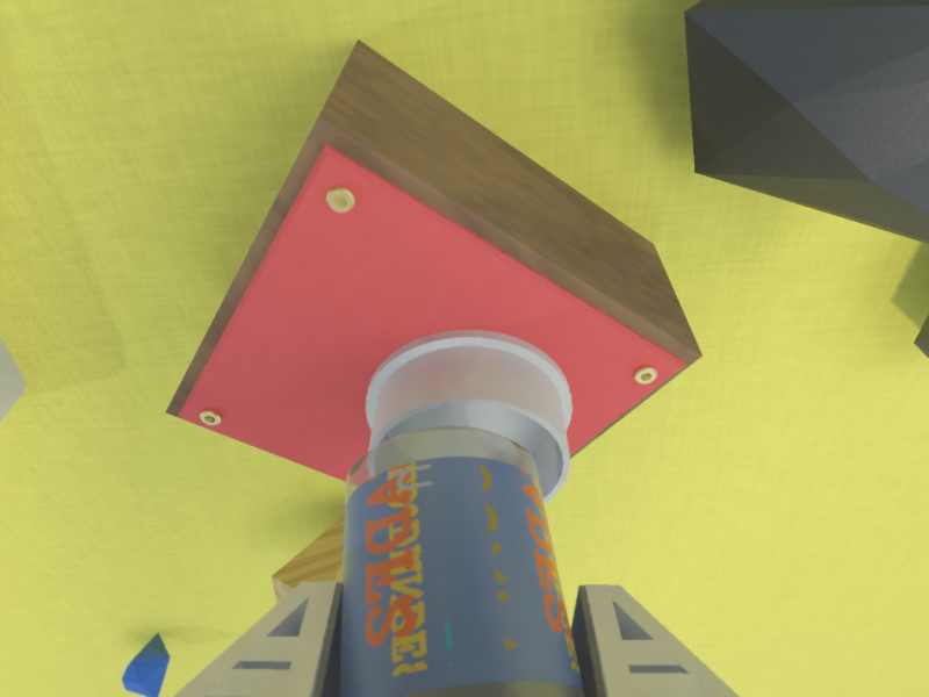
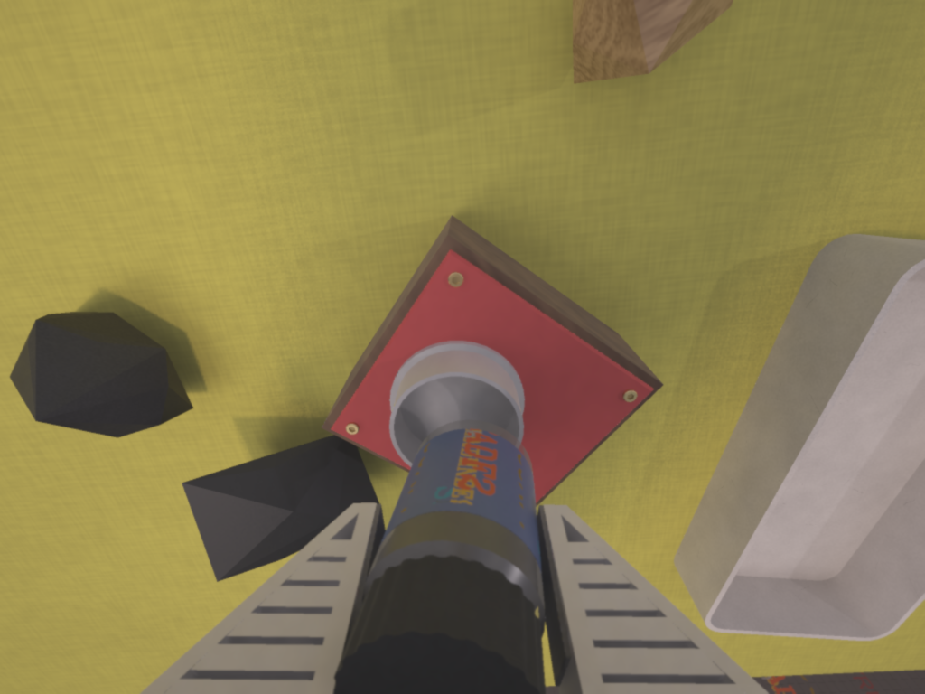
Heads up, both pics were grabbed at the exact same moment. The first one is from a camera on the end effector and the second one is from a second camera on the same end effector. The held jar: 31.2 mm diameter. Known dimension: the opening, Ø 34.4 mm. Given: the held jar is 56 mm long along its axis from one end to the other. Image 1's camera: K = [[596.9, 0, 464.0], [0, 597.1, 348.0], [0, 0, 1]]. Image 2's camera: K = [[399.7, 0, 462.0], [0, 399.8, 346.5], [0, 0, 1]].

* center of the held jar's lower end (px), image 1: [441, 472]
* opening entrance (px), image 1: [468, 468]
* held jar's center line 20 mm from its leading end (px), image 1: [452, 595]
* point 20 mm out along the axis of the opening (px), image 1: [468, 572]
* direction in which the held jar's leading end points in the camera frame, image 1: [-0.11, -0.75, 0.66]
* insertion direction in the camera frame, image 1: [0.01, -0.66, 0.75]
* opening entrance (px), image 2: [456, 431]
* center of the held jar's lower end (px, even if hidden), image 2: [473, 468]
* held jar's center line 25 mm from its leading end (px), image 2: [462, 539]
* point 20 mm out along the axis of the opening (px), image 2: [455, 485]
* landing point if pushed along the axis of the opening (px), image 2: [472, 452]
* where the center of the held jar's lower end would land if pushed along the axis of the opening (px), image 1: [442, 442]
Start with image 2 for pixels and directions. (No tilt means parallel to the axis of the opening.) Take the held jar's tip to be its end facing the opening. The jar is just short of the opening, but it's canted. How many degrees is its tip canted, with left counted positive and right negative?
-6°
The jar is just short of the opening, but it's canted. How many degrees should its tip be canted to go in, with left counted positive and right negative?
+6°
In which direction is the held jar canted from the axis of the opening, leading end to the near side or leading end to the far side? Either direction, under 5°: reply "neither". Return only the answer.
far side
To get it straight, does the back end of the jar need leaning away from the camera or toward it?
Away from the camera
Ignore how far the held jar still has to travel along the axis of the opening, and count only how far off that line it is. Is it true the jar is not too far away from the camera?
No
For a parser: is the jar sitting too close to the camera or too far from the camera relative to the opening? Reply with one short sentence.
It is too far from the camera.
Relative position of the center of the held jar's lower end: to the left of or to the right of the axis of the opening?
right
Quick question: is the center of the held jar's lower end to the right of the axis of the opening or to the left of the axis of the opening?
right
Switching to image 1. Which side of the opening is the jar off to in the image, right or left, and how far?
Left, 4.7 mm
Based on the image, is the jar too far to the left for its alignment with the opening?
Yes
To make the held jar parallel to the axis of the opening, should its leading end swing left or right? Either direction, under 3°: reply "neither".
right
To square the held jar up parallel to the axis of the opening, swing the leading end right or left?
right
